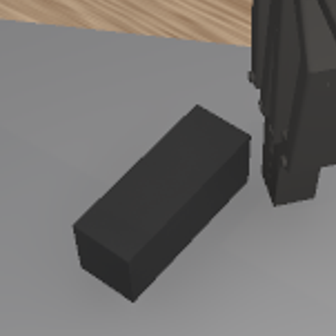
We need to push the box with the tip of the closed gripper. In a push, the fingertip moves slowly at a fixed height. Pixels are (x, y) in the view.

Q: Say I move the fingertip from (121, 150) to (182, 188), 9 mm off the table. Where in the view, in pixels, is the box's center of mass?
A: (165, 201)

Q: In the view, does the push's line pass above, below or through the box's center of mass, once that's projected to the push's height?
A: Above it

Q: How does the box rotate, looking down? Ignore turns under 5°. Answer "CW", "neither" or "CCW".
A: CW
